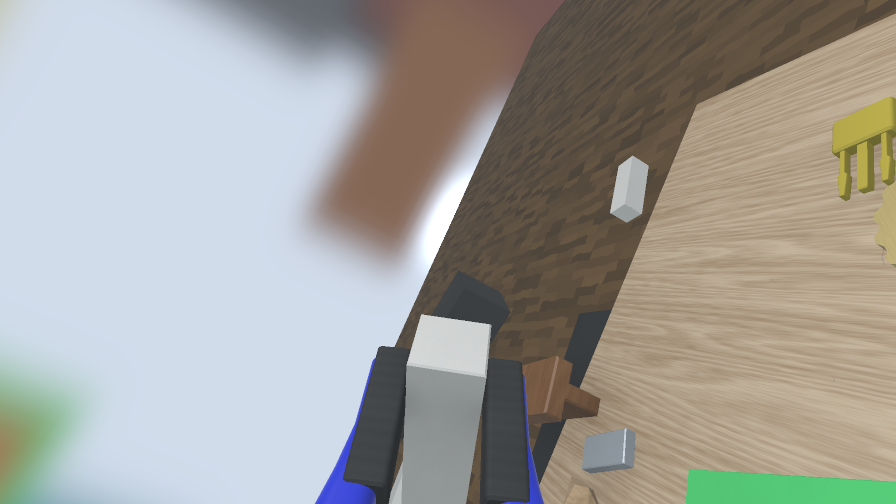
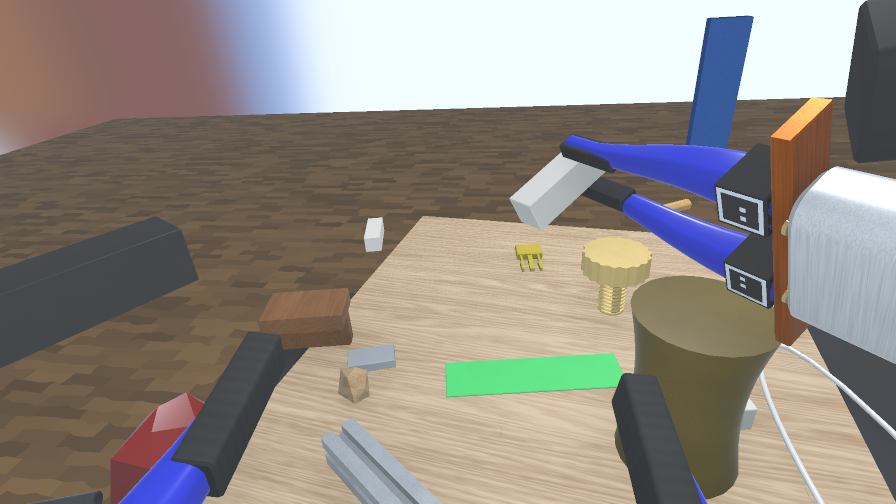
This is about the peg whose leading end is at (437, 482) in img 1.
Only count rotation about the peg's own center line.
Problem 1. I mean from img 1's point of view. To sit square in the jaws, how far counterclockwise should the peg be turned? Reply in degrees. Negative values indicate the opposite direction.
3
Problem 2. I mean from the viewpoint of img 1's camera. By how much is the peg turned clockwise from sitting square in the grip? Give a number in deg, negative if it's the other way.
3
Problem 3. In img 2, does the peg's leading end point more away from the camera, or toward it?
toward
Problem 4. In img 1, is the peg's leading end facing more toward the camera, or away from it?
away
